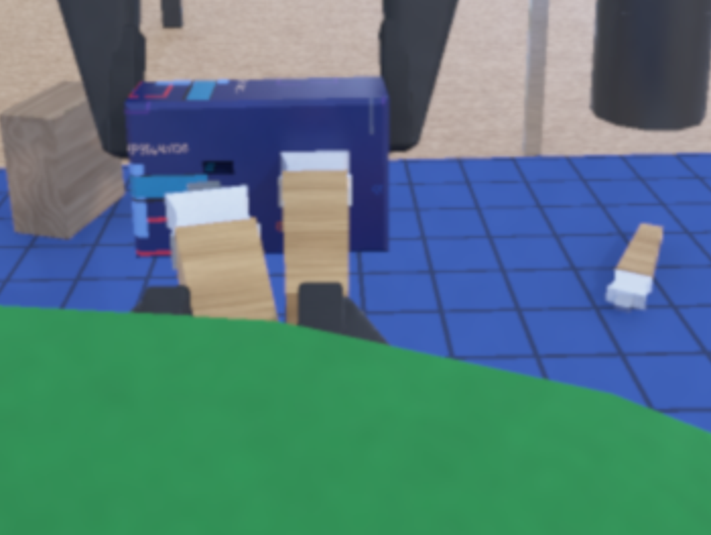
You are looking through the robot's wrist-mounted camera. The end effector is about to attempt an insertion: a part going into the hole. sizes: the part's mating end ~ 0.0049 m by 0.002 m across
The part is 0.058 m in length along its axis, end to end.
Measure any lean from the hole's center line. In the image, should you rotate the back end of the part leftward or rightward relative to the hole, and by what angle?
Leftward, 13°
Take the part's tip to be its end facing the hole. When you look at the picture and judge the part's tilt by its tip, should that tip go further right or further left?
The tip should go further right.
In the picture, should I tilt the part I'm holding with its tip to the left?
No
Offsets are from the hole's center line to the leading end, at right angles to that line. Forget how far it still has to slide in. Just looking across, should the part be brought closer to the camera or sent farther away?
farther away
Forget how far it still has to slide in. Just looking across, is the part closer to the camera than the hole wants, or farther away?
closer
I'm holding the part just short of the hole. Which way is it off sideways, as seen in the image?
Left.
